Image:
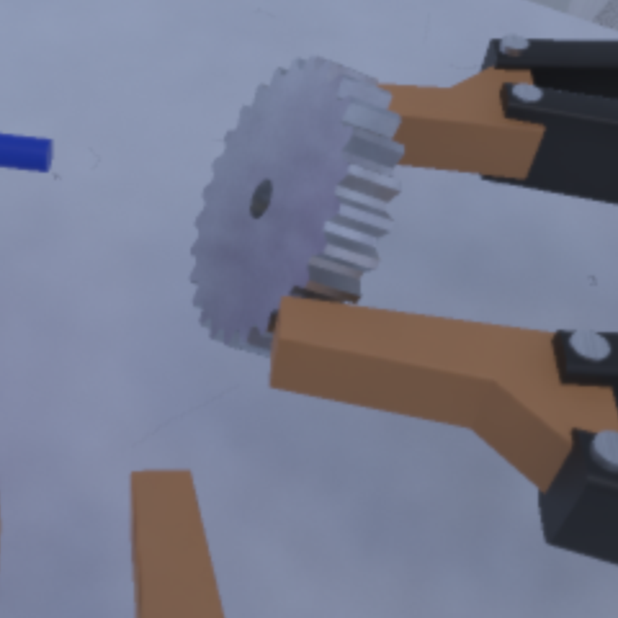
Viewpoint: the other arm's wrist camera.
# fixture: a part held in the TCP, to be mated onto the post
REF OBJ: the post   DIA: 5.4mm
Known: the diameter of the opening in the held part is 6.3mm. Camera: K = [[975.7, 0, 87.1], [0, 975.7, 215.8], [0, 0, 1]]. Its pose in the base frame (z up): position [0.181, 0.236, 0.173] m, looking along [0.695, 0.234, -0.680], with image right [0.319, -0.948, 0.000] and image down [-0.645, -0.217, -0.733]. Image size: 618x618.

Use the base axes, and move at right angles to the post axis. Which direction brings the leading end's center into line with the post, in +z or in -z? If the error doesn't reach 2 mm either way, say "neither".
neither
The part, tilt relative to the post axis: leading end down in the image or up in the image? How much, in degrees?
up, 11 deg
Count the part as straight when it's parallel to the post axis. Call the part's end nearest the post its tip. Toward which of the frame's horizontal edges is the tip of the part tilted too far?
Toward the top edge
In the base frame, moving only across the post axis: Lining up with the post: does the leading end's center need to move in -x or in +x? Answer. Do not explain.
+x
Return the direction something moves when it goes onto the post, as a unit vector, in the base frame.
[-0.14, 0.99, 0.00]
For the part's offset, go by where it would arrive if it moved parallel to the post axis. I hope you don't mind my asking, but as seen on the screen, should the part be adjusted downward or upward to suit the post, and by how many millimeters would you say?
Upward, 2.7 mm
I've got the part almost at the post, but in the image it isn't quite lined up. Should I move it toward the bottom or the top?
top
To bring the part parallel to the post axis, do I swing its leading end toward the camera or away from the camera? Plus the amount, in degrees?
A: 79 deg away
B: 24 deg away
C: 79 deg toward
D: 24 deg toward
B
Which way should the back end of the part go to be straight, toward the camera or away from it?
Toward the camera, by 24°.
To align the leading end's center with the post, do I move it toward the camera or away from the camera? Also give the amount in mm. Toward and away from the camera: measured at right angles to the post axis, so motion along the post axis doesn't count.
Unclear from this view: probably between 5.0 mm toward and 5.0 mm away. A closer look or another angle would help.
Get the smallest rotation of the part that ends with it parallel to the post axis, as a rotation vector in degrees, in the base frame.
[-24, -3, -11]
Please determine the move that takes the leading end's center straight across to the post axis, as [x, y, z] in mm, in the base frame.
[3.7, 0.5, 0.4]
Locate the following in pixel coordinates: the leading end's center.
[261, 198]
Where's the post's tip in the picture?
[49, 155]
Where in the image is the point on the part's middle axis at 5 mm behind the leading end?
[289, 208]
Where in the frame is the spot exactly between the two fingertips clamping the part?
[282, 214]
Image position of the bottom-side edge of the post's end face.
[47, 172]
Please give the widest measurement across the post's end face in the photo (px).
34 px
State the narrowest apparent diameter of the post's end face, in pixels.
6 px
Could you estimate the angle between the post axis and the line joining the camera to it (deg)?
80 deg
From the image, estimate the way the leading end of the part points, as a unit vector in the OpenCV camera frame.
[-0.92, -0.28, -0.29]
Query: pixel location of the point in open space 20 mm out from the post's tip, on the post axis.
[175, 170]
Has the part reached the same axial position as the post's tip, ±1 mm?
no
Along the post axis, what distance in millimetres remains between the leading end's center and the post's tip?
33.6 mm
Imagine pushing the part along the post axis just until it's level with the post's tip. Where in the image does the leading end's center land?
[44, 172]
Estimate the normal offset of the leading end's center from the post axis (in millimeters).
3.8 mm
